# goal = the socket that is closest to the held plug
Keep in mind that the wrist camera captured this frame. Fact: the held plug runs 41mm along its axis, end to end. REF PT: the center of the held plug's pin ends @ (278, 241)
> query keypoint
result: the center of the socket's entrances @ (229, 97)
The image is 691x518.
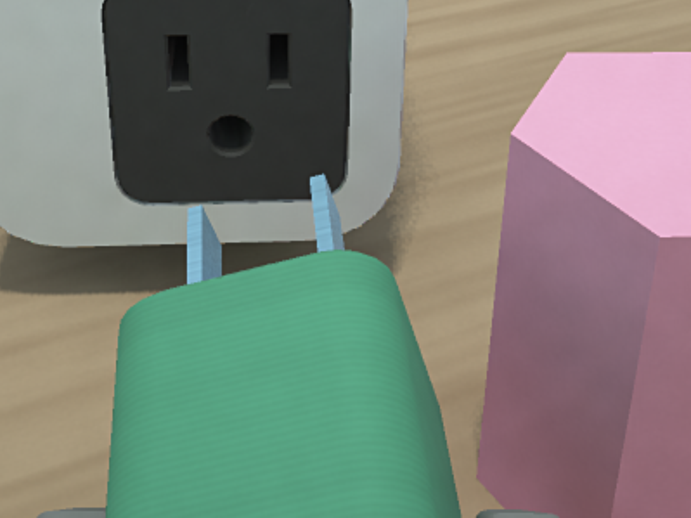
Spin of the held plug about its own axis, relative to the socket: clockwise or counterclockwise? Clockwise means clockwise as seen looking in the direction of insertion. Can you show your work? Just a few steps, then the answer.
Across its tip, its midline runs from (213, 257) to (344, 225)
Matched to the socket, that would run from (210, 245) to (346, 238)
So it's rolled about 16° counterclockwise
So: counterclockwise
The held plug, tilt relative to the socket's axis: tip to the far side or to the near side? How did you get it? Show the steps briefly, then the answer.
If it were straight, the held plug would be seen about 38° from end-on
It's seen about 48° from end-on
Its back end leans 48 - 38 = 10° to the far side, so its tip points to the near side
So: near side
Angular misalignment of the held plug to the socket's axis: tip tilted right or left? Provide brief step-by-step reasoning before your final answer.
Tip at (278, 241)
20 mm back along its center line: (291, 411)
If it were straight, that would be at (284, 384)
The difference has a component of 7.5 px right
At about 11.26 px/mm, that's 7.5 / 11.26 = 0.7 mm
Its back end leans asin(0.7 / 20) = 2° that way, so its tip points left
So: left
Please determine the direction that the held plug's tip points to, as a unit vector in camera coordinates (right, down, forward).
[-0.08, -0.58, 0.81]
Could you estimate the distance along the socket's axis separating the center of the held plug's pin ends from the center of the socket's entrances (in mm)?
29.9 mm
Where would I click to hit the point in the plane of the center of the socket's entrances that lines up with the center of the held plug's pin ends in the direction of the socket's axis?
(272, 96)
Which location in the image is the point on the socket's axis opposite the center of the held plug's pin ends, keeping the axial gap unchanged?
(225, 242)
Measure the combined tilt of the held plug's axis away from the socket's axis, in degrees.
11°
